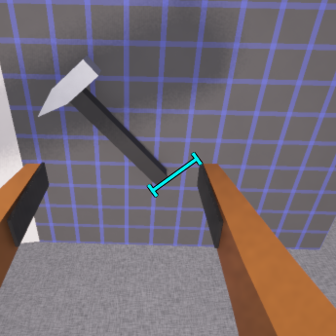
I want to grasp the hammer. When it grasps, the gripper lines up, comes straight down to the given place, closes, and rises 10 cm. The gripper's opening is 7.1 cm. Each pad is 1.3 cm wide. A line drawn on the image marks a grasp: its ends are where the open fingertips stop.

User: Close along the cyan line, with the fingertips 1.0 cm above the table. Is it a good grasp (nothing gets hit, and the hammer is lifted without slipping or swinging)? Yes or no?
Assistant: No
